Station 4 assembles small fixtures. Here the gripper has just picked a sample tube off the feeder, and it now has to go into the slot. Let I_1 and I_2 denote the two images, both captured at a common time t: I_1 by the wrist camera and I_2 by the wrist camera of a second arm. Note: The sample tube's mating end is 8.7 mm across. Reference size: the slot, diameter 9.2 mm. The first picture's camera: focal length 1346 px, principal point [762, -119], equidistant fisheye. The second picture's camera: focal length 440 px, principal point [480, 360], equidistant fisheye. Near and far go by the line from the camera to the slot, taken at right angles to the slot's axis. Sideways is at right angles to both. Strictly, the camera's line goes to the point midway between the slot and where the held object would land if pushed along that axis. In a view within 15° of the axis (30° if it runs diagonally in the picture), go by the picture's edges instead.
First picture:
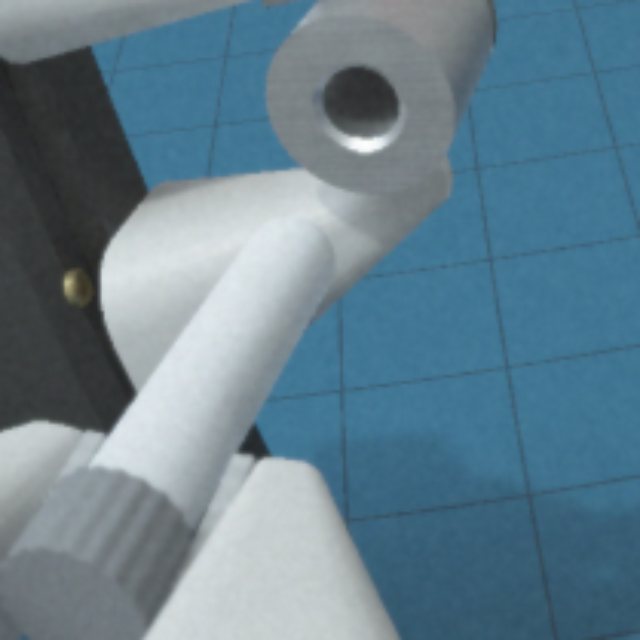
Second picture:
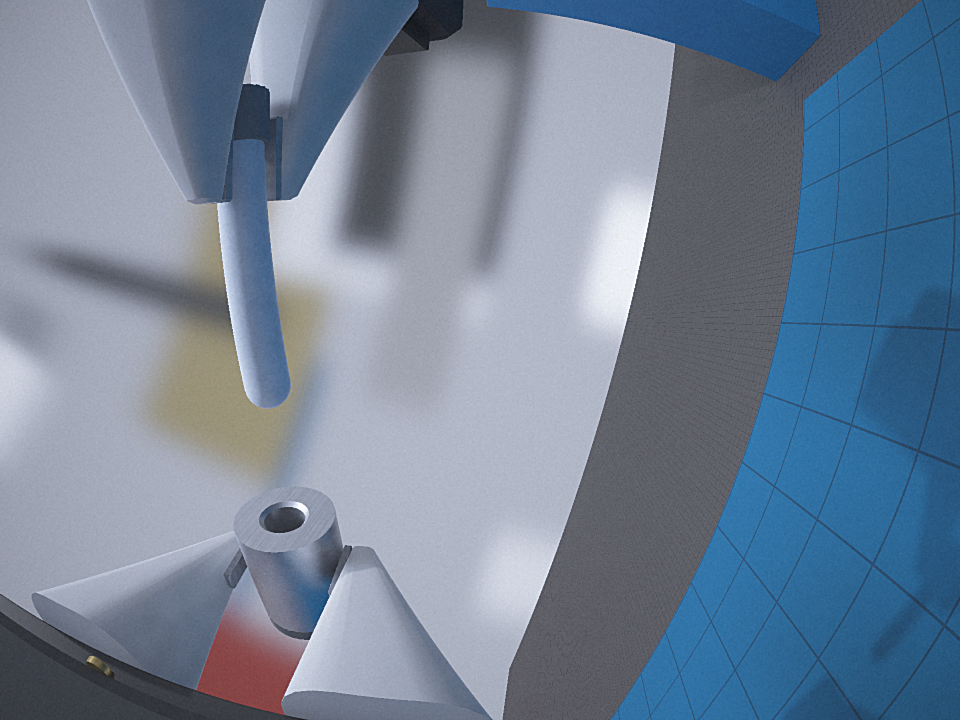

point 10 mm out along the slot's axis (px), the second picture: [273, 476]
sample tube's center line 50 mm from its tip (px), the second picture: [239, 124]
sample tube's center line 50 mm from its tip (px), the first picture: [103, 561]
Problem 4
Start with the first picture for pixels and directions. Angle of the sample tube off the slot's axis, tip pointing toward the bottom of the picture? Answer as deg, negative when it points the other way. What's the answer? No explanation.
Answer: 4
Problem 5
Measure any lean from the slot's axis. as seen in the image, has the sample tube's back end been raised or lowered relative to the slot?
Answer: it's been raised.
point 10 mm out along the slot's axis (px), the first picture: [335, 145]
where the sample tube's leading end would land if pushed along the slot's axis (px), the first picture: [367, 131]
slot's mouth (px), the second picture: [283, 516]
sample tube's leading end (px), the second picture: [272, 406]
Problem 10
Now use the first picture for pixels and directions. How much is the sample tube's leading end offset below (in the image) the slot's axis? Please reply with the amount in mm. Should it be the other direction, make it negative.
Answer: 3.0
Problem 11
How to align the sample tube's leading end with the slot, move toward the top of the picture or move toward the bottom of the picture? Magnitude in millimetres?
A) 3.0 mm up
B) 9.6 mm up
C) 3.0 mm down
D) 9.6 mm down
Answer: A
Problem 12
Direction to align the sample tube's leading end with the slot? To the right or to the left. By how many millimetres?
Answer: left, 0.6 mm
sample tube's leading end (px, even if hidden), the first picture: [303, 241]
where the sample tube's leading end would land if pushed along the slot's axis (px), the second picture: [296, 518]
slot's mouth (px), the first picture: [358, 107]
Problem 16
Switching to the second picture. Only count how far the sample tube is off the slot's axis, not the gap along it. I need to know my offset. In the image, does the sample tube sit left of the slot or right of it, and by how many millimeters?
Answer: Right of it, 2.7 mm
